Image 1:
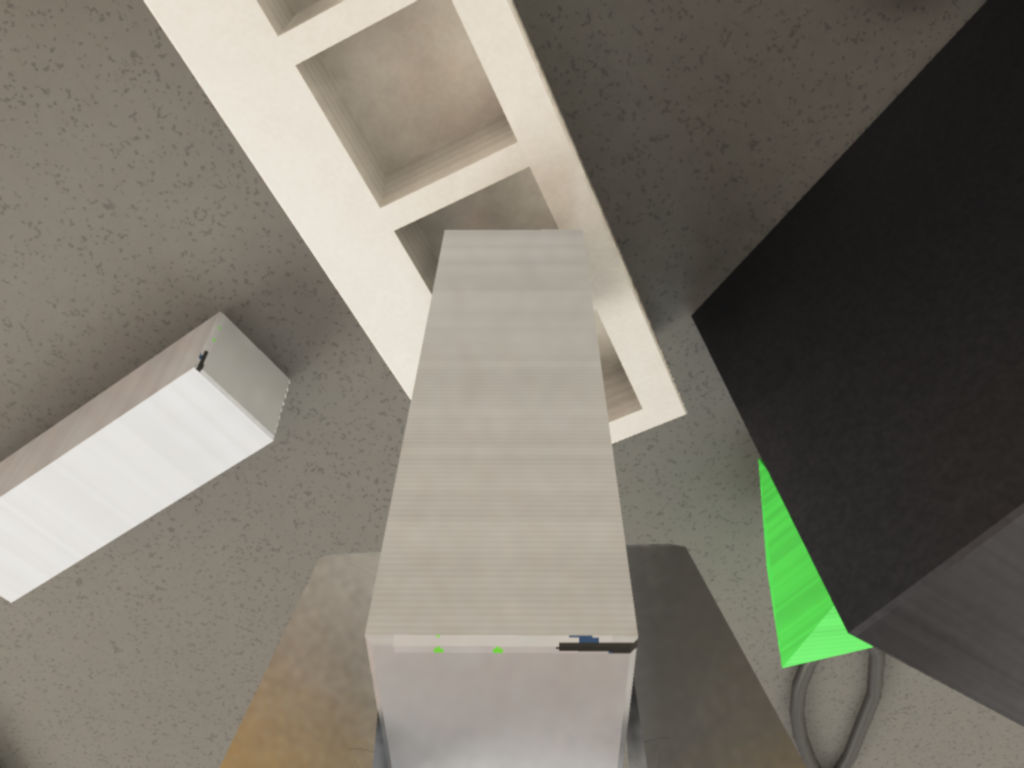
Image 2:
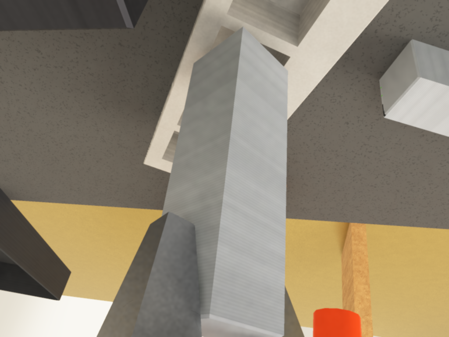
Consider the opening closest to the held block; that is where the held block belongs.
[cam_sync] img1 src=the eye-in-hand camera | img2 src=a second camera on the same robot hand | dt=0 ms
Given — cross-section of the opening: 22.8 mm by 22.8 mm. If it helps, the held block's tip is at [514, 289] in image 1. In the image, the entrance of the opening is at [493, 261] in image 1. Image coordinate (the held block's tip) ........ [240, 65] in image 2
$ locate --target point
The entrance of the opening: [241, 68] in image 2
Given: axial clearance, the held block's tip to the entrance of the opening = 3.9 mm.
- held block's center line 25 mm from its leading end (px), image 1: [511, 379]
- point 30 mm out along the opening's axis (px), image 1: [504, 363]
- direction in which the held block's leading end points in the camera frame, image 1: [0.01, -0.57, 0.82]
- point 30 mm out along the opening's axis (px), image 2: [226, 140]
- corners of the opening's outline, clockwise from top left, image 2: [221, 25], [290, 56], [257, 103], [197, 79]
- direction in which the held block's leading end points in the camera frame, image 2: [0.10, -0.85, 0.52]
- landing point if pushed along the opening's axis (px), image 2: [242, 57]
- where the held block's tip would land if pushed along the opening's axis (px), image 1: [512, 278]
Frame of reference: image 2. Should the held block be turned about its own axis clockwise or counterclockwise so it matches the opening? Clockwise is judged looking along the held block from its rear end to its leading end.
counterclockwise
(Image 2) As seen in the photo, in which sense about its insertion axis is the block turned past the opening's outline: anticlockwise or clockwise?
clockwise
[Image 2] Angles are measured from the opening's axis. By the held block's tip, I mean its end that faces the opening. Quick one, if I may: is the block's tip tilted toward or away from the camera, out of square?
Toward
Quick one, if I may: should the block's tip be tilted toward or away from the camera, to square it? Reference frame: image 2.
Away
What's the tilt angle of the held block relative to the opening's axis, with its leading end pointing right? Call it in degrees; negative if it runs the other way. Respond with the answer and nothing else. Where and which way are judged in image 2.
-3.6
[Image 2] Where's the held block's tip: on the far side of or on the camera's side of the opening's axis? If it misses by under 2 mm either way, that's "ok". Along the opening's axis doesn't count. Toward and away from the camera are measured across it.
camera's side
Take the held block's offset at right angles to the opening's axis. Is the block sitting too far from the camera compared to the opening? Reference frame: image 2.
No
